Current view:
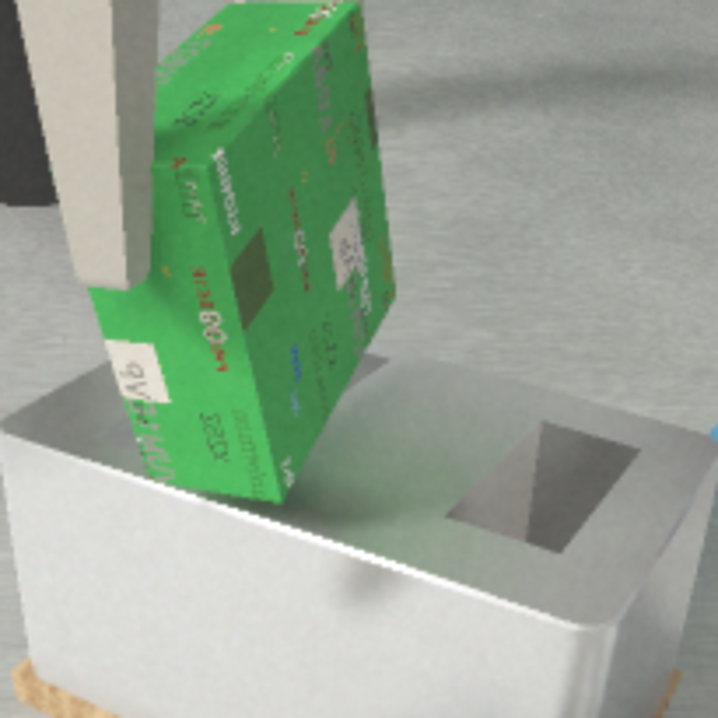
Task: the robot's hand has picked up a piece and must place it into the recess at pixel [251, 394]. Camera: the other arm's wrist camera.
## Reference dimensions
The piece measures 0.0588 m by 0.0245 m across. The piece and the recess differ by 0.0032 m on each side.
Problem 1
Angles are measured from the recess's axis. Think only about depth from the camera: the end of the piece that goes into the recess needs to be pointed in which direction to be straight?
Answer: Toward the camera
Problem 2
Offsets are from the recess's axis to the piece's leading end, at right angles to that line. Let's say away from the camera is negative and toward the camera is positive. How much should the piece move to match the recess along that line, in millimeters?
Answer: -26.1 mm
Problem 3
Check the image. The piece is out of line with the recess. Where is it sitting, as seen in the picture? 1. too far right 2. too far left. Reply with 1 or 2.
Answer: 1
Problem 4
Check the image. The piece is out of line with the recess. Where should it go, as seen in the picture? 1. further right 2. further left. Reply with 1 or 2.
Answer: 2
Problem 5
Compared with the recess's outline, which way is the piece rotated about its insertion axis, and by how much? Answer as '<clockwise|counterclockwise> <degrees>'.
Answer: counterclockwise 9
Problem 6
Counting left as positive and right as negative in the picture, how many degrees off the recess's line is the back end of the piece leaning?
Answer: 10°
